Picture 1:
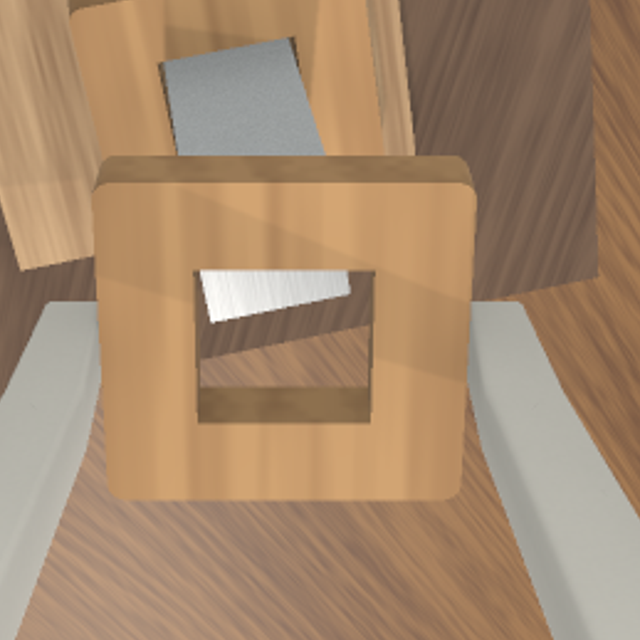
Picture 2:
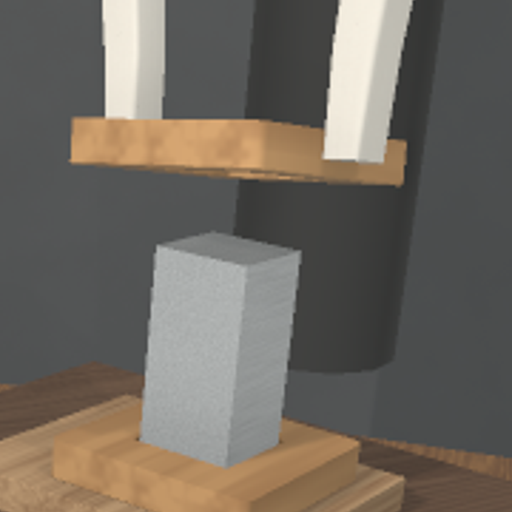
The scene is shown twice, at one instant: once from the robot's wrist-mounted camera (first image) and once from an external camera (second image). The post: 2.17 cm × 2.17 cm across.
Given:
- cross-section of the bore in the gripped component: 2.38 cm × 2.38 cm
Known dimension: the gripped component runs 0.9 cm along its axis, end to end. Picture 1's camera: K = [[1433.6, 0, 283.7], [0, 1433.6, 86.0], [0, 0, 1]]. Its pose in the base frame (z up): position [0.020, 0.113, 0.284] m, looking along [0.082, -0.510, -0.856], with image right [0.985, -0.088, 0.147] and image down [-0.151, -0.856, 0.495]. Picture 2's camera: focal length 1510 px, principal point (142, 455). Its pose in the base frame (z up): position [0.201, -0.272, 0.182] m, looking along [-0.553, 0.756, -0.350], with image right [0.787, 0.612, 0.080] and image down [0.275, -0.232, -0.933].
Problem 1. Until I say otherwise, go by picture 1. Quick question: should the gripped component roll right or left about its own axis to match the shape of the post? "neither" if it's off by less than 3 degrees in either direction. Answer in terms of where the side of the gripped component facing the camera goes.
left
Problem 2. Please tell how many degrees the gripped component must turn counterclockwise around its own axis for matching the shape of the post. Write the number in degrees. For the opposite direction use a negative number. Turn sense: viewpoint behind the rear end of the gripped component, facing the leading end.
+8.6
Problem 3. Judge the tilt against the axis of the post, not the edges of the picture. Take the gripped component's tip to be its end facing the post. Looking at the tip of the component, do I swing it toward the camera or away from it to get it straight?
Toward
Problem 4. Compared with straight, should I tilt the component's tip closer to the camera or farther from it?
Closer to the camera.
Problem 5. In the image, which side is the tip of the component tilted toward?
Right
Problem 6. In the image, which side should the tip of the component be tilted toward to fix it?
Left
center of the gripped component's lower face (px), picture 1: (284, 314)
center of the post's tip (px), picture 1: (270, 252)
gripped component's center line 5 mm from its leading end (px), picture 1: (284, 334)
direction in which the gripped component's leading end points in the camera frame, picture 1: [0.00, -0.38, 0.93]
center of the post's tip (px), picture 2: (229, 248)
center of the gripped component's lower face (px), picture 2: (237, 174)
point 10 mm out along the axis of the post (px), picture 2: (234, 200)
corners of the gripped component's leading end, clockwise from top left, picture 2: (64, 162), (256, 169), (407, 186), (221, 178)
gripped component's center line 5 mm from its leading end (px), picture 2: (239, 149)
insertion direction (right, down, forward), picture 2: [-0.08, 0.93, 0.35]
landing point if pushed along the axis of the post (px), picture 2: (229, 248)
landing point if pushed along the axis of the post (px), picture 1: (269, 250)
